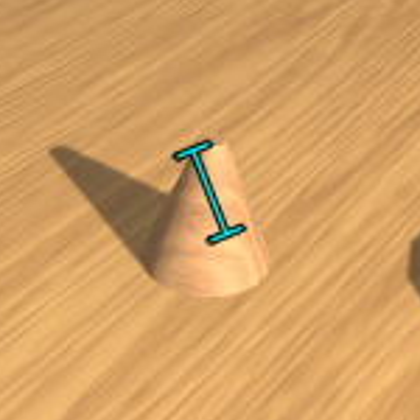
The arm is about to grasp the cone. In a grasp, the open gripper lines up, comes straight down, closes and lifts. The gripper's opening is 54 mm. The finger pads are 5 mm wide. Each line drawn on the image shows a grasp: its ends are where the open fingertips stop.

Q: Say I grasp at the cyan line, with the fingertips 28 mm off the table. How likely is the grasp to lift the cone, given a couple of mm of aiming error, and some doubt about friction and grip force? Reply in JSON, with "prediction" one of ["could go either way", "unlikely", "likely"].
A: {"prediction": "likely"}
